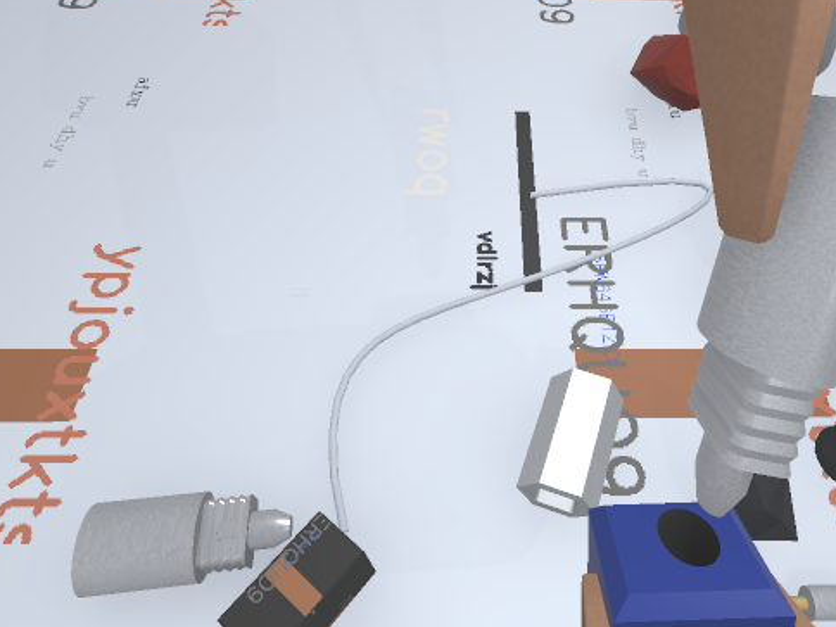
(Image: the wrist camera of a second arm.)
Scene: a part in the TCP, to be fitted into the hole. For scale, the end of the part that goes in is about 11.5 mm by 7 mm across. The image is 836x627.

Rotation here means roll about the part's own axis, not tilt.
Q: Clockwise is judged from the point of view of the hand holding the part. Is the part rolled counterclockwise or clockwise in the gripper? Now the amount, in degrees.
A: 23 deg clockwise
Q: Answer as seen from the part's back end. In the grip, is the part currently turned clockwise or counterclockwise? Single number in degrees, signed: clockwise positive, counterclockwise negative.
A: 23
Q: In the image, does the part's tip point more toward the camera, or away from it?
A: Away
